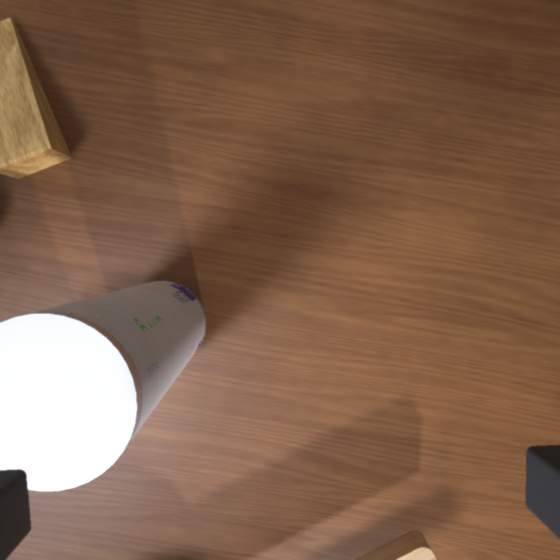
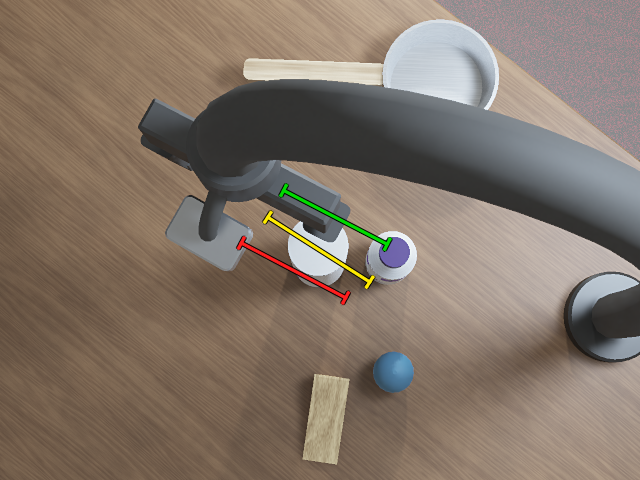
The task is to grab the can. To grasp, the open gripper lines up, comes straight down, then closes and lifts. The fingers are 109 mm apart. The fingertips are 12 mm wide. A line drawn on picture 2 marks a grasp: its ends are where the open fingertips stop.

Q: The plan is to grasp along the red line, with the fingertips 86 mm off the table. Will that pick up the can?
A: No.
